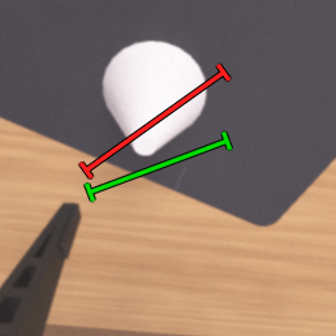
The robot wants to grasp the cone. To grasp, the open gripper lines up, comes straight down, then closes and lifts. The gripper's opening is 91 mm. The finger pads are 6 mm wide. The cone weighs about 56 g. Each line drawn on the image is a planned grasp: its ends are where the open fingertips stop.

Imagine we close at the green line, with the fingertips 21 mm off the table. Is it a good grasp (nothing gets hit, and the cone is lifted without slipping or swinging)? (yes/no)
no
